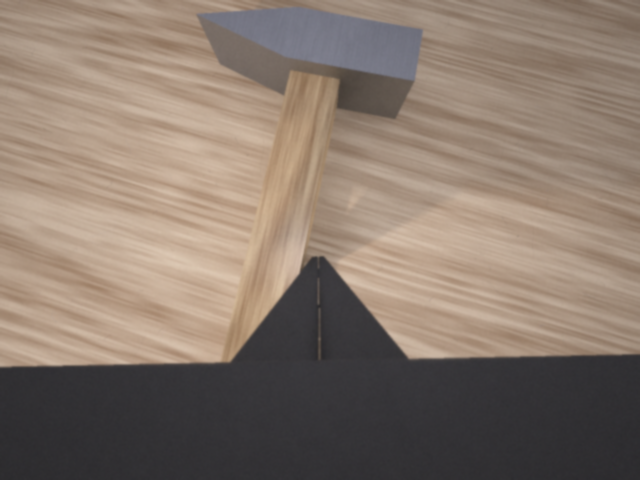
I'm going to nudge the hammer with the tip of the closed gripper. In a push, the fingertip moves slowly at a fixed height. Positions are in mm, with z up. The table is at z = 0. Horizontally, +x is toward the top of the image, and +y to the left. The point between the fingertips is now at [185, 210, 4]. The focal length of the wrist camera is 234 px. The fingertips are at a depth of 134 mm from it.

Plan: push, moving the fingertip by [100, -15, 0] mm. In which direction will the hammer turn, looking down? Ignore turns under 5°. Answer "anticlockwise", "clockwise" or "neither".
neither

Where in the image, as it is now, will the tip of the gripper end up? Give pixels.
[342, 102]

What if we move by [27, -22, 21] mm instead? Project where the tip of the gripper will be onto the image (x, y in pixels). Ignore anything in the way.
[363, 208]

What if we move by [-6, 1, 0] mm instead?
[317, 274]

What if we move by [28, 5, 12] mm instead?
[308, 210]
